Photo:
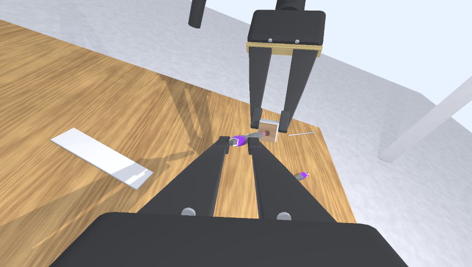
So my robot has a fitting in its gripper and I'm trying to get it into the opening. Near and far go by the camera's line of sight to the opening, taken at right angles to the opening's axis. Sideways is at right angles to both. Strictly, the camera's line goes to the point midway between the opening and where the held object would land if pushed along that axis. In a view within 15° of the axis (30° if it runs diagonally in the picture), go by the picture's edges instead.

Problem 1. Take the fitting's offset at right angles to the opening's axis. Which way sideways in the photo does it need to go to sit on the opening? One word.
right

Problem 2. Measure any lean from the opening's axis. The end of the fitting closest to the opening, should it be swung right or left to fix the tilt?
It should be swung left.

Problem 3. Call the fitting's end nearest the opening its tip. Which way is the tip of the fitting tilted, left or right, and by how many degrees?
Right, 20 degrees
